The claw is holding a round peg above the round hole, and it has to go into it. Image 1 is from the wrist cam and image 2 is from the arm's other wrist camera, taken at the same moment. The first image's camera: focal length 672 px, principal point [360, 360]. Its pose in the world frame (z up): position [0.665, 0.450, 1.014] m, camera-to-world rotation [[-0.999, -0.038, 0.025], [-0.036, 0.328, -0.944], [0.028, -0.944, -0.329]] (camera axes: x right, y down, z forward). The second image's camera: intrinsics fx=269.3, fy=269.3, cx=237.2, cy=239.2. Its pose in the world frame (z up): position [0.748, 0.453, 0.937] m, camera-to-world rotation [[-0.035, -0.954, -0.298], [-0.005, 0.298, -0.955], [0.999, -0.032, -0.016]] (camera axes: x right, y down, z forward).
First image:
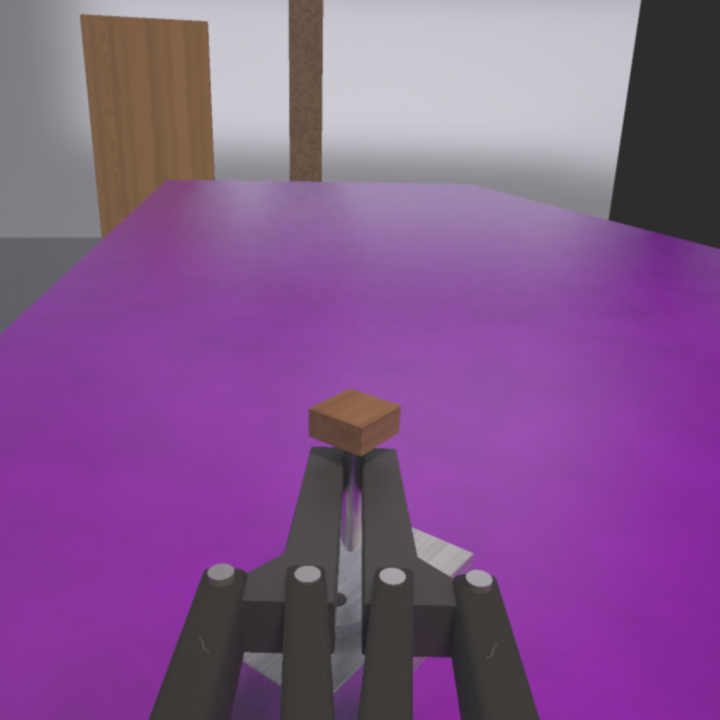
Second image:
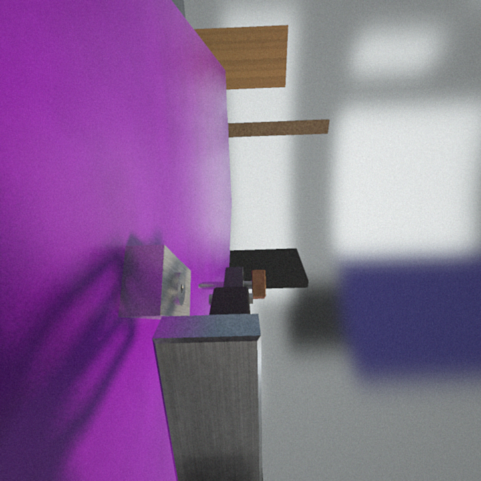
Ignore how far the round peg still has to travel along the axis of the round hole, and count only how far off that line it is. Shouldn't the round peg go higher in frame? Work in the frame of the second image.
No

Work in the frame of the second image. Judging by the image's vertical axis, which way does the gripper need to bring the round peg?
Down

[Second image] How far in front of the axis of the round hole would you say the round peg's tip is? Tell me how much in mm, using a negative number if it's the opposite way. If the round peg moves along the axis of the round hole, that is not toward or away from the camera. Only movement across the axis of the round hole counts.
-10

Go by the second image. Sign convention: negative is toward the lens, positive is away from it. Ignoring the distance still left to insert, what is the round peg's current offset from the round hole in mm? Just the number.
10

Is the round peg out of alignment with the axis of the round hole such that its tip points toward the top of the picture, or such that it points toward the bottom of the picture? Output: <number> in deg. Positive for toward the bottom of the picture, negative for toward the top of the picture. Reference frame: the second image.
-1

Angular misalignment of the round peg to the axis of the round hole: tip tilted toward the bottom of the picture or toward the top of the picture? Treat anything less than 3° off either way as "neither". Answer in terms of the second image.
neither
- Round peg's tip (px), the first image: [350, 549]
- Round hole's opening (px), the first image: [335, 599]
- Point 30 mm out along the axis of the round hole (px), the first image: [337, 495]
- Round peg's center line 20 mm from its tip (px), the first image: [352, 483]
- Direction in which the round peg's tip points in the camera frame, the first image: [-0.03, 0.93, 0.35]
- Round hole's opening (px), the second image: [181, 288]
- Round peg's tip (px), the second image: [198, 285]
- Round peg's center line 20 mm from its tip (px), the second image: [230, 285]
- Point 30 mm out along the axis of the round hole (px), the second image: [232, 287]
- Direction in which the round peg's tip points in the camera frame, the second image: [-1.00, 0.02, 0.04]
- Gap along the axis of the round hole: 8 mm
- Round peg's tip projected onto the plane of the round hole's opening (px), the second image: [185, 286]
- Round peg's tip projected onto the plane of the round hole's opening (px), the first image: [349, 576]
